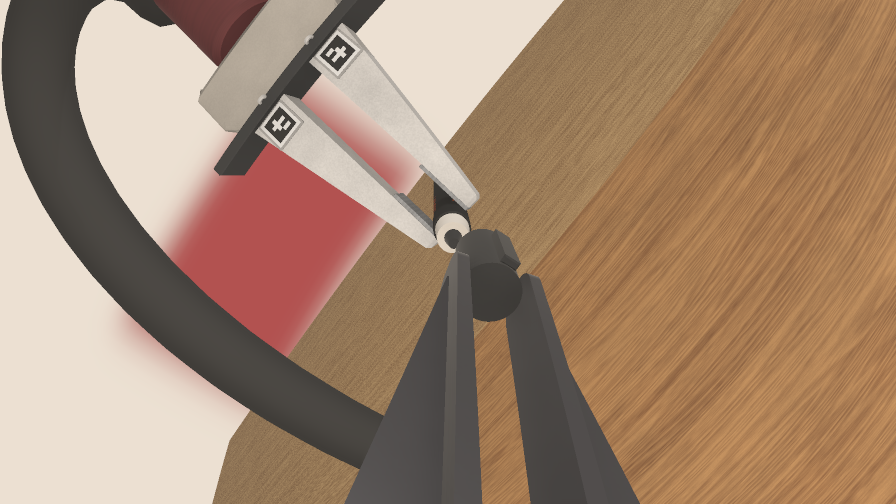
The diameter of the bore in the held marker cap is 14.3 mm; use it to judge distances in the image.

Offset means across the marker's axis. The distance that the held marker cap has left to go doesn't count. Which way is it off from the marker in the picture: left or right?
Right
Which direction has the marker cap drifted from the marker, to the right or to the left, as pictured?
It has drifted to the right.
